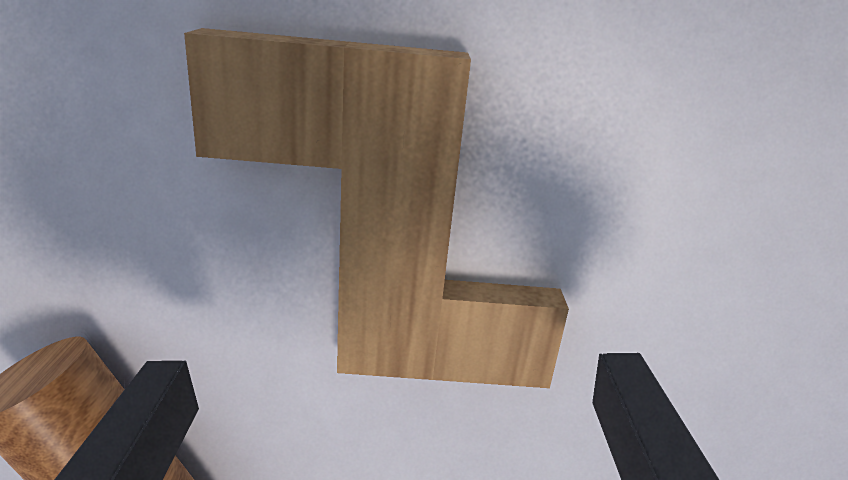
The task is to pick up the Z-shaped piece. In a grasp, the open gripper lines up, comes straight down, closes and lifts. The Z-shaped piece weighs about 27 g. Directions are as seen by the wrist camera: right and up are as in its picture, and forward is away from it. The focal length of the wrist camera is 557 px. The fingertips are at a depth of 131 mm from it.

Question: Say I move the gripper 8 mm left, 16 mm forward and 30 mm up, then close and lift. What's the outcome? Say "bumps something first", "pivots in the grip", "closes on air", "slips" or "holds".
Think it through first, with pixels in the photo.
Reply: Open fingertips: [188, 254] and [547, 247]
Their height above the table: 6 mm
Way in: clear.
The fingers overlap it by 5 mm from their tips.
Width at the pads: 29 mm
Once gripped, the pads press on it about 5° from head-on.
Weight: about 27 g
Center of mass: [395, 228], 6 mm horizontally from the middle of where it's gripped
The pads can hold that.
Answer: holds

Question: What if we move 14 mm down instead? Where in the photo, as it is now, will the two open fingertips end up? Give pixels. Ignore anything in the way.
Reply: [193, 443] and [595, 437]

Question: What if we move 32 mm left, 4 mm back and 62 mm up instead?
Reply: [43, 118] and [458, 108]
